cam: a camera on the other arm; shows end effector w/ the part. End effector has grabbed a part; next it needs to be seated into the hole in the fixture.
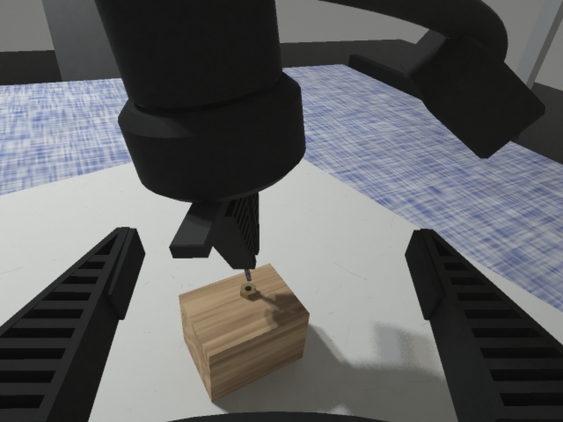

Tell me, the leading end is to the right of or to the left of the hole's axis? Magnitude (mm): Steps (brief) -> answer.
Leading end at (249, 279), hole at (248, 288)
Gap along the axis ≈ 5.3 mm
Pushed straight in, it lands at (248, 286)
Its miss has a component of 0.5 px to the right
Scale that way ≈ 1.78 px/mm
Offset = 0.5 / 1.78 = 0.3 mm
Answer: right, 0.3 mm

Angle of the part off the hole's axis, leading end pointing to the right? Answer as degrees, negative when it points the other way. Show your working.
Leading end at (249, 279)
10 mm back along its center line: (246, 266)
If it were straight, that would be at (249, 266)
The difference has a component of 3.4 px to the left
At about 1.86 px/mm, that's 3.4 / 1.86 = 1.8 mm
Its back end leans asin(1.8 / 10) = 10° that way, so its leading end points to the right
Answer: 10

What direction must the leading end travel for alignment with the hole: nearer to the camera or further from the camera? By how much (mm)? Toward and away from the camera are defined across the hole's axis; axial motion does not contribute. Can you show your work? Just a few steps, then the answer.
Leading end at (249, 279), hole at (248, 288)
Gap along the axis ≈ 5.3 mm
Pushed straight in, it lands at (248, 286)
Its miss has a component of 2.0 px further from the camera
Scale that way ≈ 1.31 px/mm
Offset = 2.0 / 1.31 = 1.5 mm
Answer: nearer, 1.5 mm

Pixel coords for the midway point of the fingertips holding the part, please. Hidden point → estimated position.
(246, 258)
